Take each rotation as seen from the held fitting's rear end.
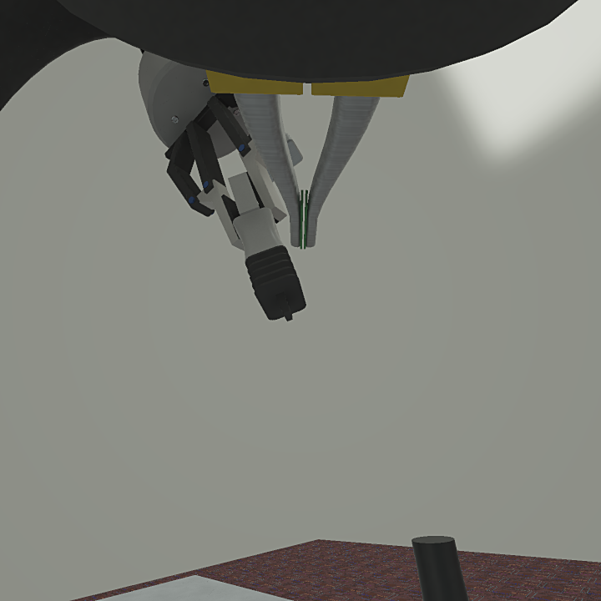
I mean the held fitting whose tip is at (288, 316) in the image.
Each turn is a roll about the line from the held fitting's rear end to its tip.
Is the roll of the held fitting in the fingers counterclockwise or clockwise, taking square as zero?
counterclockwise
